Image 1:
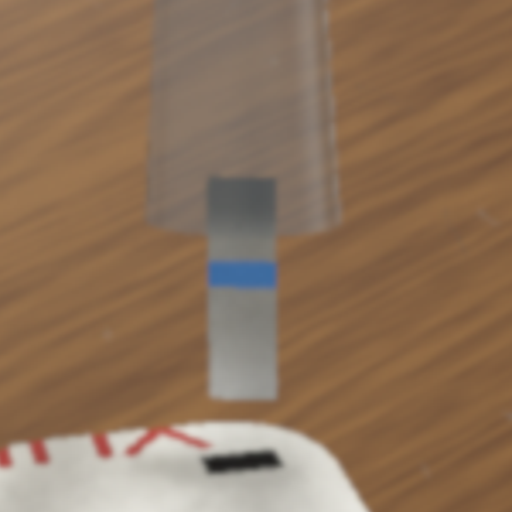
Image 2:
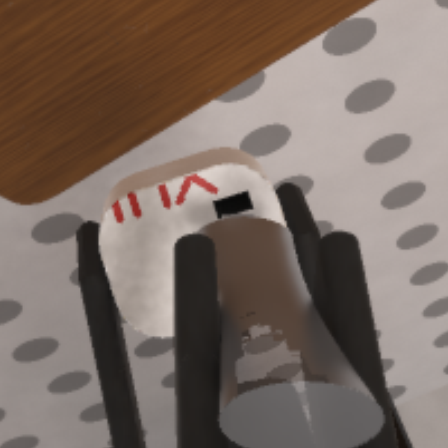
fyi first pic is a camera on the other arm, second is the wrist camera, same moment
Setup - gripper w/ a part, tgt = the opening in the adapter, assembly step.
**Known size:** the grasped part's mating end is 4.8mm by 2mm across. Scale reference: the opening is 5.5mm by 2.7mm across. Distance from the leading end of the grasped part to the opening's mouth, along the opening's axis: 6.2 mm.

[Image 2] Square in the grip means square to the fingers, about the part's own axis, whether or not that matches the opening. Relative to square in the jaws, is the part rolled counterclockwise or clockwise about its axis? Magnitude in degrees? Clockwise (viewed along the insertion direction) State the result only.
0.0°

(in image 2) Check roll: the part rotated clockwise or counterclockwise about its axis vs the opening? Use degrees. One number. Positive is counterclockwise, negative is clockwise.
-16.6

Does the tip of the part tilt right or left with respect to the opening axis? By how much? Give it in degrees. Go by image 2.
Right, 0.2°

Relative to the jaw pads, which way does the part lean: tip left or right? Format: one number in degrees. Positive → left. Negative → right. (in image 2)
-0.3

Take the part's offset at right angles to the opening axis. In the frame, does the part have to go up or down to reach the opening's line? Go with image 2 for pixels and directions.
It has to go up in the frame.

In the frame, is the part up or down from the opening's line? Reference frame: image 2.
It's down from the line in the frame.

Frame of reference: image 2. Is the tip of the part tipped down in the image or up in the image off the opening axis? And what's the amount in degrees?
Down, 1.5°

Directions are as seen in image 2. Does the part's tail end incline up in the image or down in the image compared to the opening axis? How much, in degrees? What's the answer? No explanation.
Up, 1.5°
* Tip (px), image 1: [243, 393]
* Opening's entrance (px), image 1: [241, 461]
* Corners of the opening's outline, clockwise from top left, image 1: [201, 456], [272, 449], [282, 466], [209, 474]
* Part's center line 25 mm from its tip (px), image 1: [239, 64]
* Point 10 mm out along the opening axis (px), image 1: [240, 338]
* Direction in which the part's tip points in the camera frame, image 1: [0.04, 0.97, 0.24]
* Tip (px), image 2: [237, 220]
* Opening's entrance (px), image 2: [233, 204]
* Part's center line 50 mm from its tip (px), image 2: [265, 306]
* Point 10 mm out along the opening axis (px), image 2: [237, 218]
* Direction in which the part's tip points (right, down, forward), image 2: [-0.01, 0.04, 1.00]
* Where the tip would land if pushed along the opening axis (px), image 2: [234, 212]
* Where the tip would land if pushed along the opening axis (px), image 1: [244, 469]
